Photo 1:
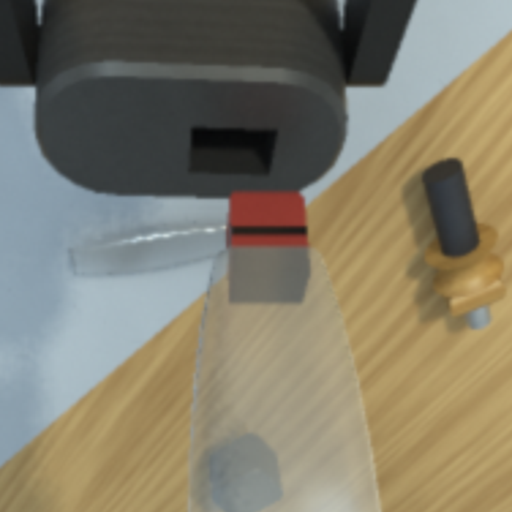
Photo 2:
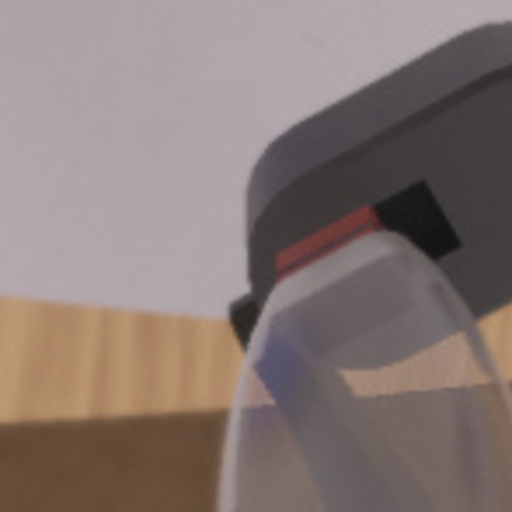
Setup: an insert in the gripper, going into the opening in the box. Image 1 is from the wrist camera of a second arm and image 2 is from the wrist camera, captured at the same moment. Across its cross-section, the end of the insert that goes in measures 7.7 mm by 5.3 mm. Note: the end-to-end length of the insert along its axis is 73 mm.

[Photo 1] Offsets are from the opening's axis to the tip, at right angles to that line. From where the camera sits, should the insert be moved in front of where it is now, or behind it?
in front

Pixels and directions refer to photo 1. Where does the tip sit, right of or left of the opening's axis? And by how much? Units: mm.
3.2 mm right

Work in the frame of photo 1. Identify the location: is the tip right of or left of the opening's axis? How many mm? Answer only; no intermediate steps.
3.2 mm right

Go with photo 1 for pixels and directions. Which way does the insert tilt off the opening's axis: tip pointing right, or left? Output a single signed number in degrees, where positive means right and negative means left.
-1
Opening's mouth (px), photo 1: [231, 152]
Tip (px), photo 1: [263, 208]
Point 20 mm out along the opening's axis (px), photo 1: [235, 318]
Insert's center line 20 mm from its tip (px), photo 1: [274, 375]
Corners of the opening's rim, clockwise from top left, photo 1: [191, 126], [278, 129], [269, 175], [188, 172]
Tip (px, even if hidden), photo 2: [339, 254]
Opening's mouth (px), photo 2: [393, 239]
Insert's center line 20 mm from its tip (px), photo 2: [355, 361]
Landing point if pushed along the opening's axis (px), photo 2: [335, 234]
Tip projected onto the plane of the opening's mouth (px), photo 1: [262, 171]
